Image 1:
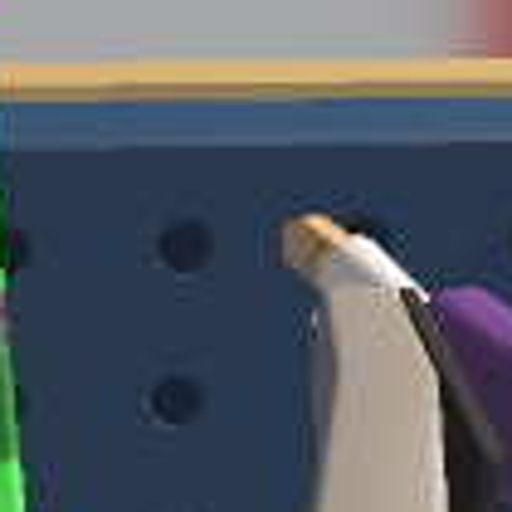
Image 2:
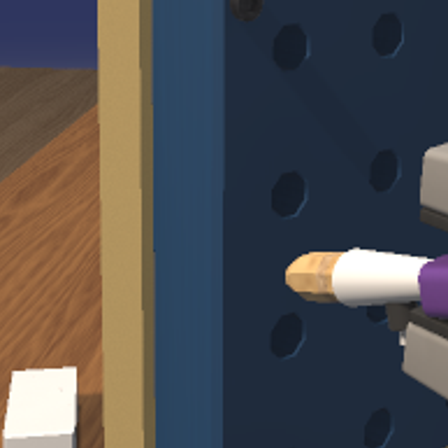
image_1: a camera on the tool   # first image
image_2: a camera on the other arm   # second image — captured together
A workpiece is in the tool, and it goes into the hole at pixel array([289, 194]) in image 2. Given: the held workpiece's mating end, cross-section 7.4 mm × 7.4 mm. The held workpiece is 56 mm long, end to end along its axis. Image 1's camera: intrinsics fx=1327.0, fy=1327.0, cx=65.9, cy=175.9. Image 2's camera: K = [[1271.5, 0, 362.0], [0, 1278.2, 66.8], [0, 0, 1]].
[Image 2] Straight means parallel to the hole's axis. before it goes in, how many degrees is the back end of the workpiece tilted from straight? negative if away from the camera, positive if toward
+5°
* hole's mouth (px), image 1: (364, 244)
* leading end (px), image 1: (295, 232)
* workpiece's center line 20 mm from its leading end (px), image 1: (375, 295)
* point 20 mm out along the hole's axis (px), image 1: (414, 305)
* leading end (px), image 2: (293, 276)
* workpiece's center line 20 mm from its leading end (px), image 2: (380, 278)
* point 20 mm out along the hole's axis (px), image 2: (374, 220)
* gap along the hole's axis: 6.1 mm
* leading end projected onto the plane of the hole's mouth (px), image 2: (269, 267)
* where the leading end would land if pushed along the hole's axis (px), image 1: (283, 215)

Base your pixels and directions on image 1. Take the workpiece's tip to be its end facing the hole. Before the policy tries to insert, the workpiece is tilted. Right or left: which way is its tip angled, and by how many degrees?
Left, 13 degrees

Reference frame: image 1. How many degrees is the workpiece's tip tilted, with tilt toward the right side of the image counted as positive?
-13°
